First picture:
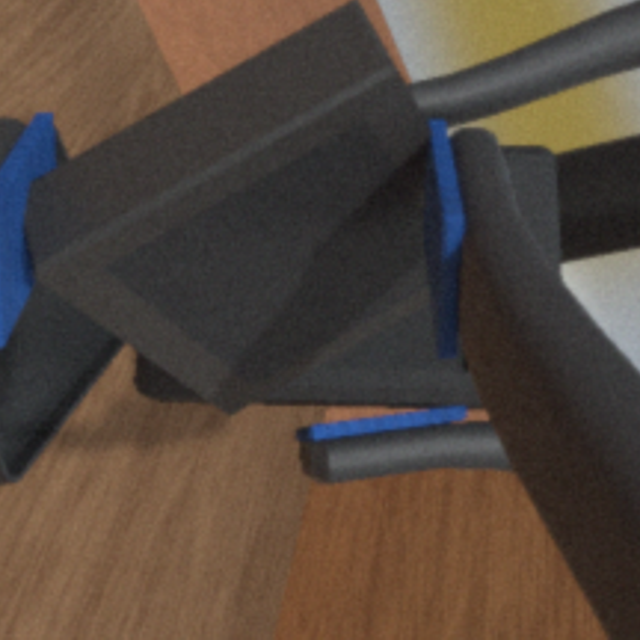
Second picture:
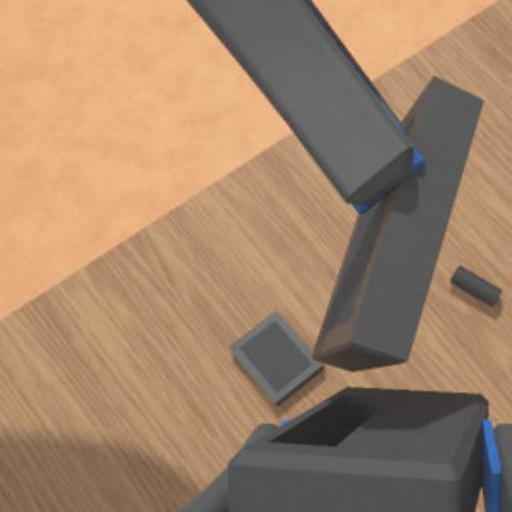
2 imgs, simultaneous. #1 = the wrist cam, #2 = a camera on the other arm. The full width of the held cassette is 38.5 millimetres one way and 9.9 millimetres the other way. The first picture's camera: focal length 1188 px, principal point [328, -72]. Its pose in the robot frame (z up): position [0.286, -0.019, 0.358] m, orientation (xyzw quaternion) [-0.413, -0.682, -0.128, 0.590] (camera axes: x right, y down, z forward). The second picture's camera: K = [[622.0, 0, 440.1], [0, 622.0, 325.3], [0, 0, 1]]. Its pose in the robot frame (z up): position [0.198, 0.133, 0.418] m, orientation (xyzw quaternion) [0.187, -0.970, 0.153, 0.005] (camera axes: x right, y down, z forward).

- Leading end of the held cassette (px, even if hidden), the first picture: [353, 305]
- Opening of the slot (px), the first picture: [369, 325]
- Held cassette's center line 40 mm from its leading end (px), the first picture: [233, 170]
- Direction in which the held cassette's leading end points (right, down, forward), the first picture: [0.31, 0.58, 0.75]
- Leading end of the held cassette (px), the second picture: [351, 361]
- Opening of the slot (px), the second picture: [340, 416]
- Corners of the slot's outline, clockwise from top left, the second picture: [267, 442], [344, 394], [393, 397], [335, 446]
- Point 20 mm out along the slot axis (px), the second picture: [342, 307]
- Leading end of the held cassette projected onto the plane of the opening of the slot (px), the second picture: [351, 413]
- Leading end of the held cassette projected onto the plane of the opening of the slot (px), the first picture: [352, 315]
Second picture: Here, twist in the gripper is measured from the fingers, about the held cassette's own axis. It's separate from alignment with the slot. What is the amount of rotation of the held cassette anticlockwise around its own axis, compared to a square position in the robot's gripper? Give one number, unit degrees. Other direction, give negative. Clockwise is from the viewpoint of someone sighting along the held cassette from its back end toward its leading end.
25
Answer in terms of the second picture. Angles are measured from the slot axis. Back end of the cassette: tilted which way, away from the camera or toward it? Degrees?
Away from the camera, 15°
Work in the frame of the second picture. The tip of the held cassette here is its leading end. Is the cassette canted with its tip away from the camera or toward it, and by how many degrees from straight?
Tip toward the camera, 15°
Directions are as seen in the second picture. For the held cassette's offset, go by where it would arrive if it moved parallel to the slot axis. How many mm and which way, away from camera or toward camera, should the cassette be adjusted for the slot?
1.8 mm toward the camera.
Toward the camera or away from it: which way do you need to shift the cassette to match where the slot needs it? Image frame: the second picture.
Toward
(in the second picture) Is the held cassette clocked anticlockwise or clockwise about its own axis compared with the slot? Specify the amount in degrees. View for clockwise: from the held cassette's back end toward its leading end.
Anticlockwise, 27 deg
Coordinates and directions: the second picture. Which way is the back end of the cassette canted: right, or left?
It's canted right.
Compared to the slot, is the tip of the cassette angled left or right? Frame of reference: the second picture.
Left.
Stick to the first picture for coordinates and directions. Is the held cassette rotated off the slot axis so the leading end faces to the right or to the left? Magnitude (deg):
Right, 18 deg
